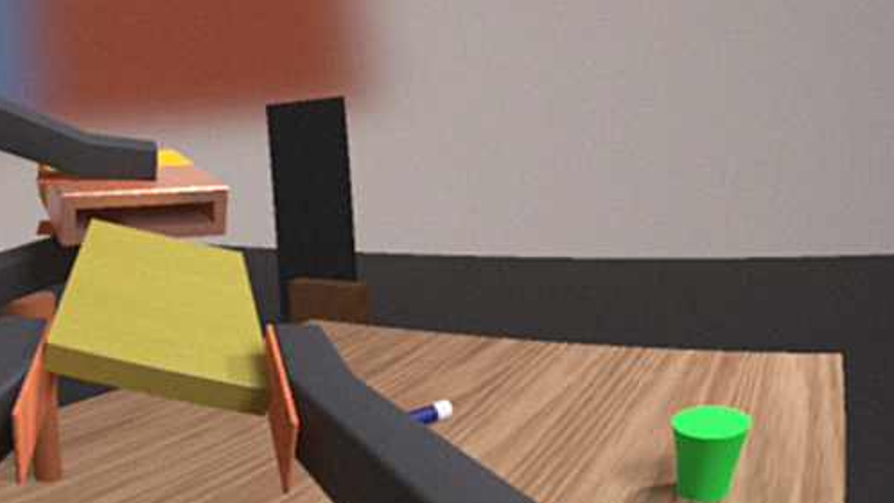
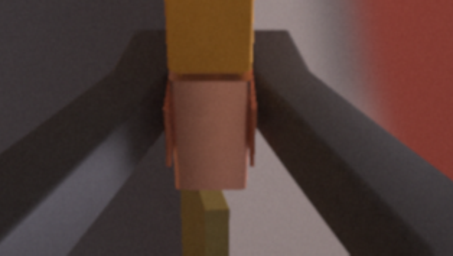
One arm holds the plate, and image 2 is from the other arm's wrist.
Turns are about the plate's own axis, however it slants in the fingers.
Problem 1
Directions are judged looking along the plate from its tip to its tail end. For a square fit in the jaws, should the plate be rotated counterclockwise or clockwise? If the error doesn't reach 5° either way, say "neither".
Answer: Clockwise

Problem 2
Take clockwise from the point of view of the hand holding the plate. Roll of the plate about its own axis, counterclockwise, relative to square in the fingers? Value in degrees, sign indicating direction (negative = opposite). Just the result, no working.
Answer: -11.8
